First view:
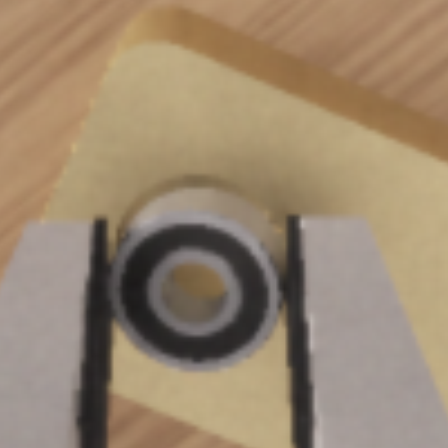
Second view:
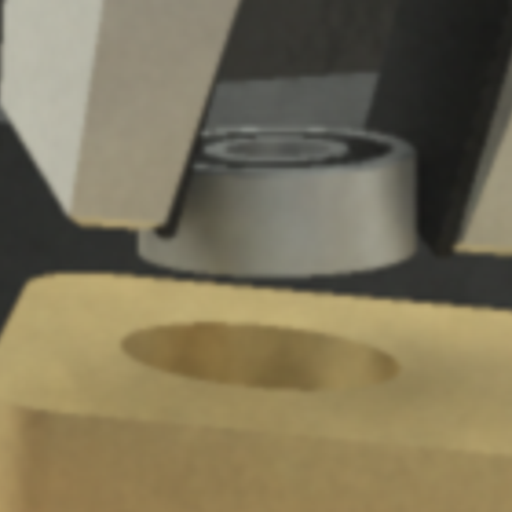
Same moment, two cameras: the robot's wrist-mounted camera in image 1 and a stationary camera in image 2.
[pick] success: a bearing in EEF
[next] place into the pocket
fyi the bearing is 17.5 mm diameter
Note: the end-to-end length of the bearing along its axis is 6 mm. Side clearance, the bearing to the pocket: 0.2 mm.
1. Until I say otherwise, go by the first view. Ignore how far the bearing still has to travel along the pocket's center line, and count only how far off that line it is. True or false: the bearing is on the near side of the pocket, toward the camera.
True

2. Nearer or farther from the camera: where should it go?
farther

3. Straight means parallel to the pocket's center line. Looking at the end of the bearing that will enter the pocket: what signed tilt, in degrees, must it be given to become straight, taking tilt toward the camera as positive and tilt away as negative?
2°

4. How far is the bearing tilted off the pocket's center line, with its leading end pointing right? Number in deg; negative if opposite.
5

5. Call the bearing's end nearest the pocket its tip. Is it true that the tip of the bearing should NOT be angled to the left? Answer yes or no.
no
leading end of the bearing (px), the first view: x=203, y=268
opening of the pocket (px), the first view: x=198, y=252
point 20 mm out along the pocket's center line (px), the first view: x=183, y=340
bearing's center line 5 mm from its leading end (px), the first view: x=196, y=287
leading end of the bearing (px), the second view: x=277, y=249
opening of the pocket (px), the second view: x=260, y=355
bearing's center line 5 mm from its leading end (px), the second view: x=276, y=171
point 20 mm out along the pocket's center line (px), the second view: x=287, y=42
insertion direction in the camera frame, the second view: [-0.08, 0.98, 0.18]
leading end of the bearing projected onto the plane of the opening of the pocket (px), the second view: x=268, y=350
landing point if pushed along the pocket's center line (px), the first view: x=208, y=241
